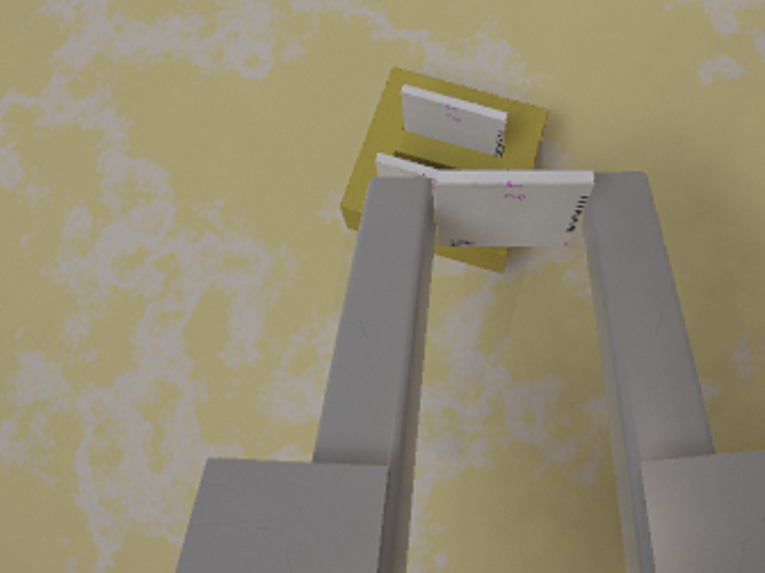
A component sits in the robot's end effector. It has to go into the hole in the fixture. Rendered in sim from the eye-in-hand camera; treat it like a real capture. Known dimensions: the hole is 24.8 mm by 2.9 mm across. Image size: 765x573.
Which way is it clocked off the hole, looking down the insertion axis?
Counterclockwise
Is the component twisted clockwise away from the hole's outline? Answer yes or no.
No
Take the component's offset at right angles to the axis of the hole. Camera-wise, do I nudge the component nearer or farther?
farther
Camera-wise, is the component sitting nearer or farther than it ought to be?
nearer
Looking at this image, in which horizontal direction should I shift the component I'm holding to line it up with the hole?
To the left.
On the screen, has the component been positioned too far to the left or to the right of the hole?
It has been positioned too far to the right.
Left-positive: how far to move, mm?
13.5 mm
